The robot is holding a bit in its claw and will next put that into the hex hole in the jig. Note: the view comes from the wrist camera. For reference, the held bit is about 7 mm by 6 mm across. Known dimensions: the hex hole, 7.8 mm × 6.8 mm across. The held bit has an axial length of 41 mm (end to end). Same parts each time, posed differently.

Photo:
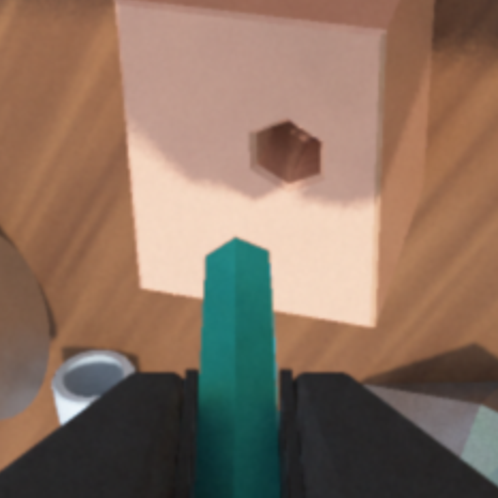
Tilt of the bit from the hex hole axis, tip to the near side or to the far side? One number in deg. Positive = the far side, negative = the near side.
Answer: 17
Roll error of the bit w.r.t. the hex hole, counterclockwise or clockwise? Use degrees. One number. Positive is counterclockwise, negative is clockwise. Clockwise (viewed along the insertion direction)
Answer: 5
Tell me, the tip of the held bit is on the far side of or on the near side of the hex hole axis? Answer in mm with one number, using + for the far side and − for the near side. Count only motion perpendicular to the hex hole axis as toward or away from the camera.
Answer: 1.2
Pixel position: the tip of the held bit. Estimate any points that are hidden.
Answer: (238, 267)

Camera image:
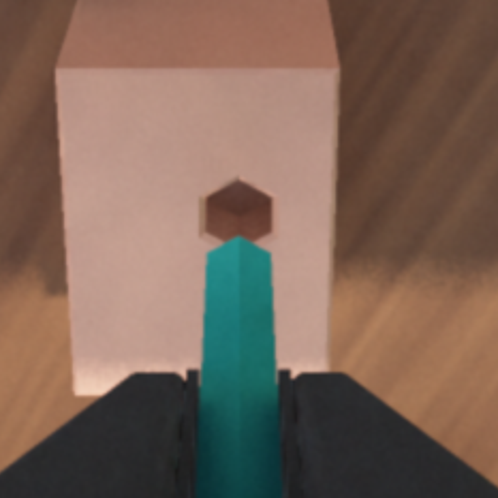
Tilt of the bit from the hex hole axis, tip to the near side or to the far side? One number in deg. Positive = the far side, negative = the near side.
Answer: 0
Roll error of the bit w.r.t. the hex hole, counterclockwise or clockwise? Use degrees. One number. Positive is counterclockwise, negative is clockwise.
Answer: 0
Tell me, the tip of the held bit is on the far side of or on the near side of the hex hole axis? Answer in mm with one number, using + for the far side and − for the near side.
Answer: 0.0
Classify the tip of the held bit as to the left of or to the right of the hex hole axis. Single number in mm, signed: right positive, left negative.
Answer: 0.0
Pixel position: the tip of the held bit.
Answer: (238, 267)

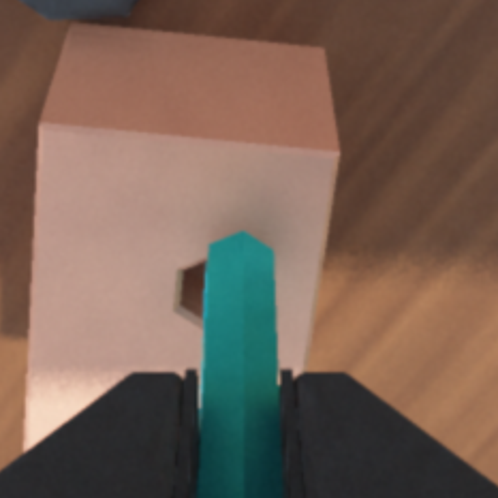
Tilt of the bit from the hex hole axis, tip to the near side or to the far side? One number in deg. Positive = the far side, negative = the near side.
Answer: -1
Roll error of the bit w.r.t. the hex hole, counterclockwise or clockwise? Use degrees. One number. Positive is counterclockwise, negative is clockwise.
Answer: 0
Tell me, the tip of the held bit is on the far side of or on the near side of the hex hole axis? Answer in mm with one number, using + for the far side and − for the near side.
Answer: -3.9
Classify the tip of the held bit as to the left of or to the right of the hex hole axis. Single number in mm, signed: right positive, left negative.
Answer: 2.1
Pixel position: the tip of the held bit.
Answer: (239, 261)

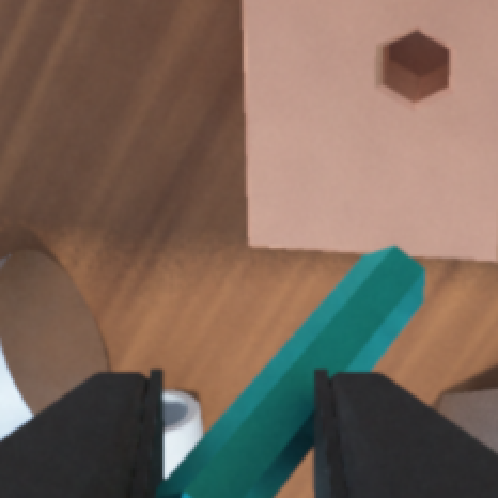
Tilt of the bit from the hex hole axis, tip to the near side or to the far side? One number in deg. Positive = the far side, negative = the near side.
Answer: -3
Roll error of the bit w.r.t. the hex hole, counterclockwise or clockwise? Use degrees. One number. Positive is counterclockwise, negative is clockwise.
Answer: -1
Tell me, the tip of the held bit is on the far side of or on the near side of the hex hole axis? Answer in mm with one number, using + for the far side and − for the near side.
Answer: 12.3
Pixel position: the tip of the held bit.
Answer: (395, 276)

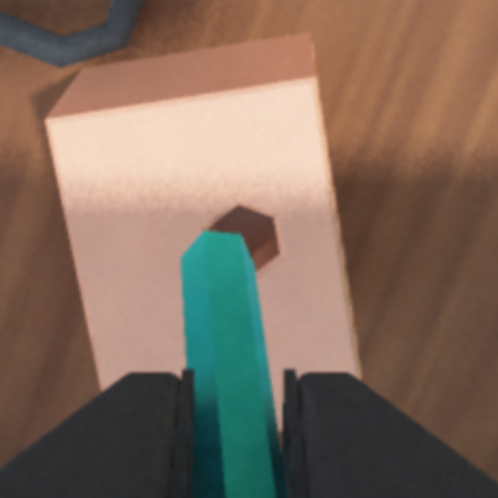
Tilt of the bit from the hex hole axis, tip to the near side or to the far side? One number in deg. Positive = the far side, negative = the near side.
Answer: -11
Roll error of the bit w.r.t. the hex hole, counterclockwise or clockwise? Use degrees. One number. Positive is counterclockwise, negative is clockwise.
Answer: 12
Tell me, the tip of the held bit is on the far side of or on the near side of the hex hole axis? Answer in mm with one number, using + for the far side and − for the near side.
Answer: -1.9
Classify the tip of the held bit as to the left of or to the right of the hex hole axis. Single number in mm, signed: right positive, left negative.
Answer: -2.4
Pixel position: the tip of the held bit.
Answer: (217, 259)

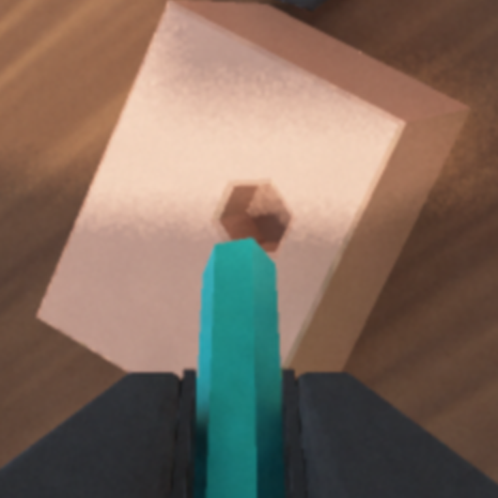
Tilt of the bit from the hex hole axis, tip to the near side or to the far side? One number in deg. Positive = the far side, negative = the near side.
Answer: 13
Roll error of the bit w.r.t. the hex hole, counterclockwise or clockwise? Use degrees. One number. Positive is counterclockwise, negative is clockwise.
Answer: 2
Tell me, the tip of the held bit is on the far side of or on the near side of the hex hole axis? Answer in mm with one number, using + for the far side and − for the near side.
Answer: -0.7
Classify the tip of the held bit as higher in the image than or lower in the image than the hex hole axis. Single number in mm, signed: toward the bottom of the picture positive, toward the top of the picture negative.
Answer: 3.9
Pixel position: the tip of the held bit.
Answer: (238, 267)

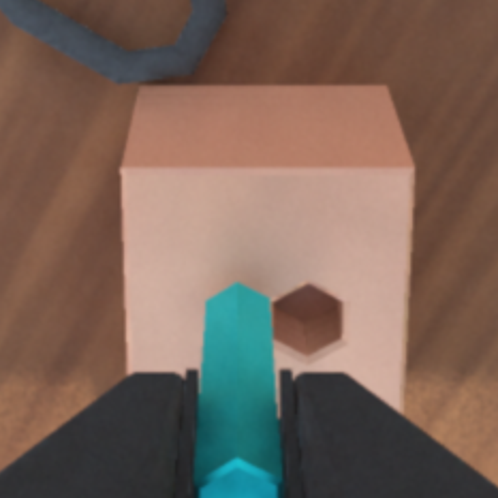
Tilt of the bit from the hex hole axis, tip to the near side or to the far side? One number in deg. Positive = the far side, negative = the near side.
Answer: 6
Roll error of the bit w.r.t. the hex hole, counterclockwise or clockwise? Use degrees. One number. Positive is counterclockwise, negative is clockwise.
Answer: 2
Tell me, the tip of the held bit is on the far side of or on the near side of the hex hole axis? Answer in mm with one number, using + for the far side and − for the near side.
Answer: -2.0
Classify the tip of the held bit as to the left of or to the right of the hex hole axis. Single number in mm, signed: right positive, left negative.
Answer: -6.6
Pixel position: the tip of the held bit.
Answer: (238, 315)

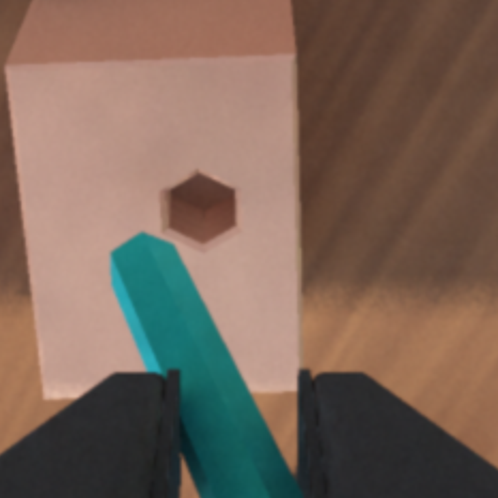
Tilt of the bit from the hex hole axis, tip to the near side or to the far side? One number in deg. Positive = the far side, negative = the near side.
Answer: -1
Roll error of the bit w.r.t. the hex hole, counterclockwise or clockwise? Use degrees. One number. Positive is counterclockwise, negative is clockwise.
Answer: -2
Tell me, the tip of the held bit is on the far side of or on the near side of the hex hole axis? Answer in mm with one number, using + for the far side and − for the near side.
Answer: 1.5
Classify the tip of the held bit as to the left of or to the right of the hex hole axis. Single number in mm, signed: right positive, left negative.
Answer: -5.2
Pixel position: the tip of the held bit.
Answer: (141, 262)
